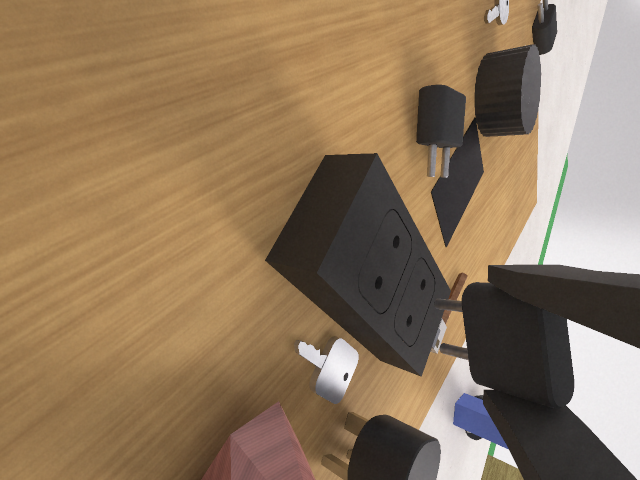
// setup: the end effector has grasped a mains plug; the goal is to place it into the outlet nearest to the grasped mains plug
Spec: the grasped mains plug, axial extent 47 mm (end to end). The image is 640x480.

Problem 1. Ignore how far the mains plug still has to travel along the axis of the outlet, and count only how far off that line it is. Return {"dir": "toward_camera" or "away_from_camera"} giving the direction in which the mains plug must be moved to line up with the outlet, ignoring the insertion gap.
{"dir": "away_from_camera"}
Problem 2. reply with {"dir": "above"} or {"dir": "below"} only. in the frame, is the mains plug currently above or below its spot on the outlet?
{"dir": "below"}
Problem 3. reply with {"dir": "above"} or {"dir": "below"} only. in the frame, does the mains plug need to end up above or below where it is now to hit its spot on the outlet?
{"dir": "above"}
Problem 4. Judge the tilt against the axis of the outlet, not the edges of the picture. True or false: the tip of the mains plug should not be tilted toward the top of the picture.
False
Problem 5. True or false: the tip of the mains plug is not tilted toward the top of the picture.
True
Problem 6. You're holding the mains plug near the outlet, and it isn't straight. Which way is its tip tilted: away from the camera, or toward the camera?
away
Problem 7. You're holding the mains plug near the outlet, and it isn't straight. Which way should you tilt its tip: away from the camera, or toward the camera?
toward
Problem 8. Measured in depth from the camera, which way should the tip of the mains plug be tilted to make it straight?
Toward the camera
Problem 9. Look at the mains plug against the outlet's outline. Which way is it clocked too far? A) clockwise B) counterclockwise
B
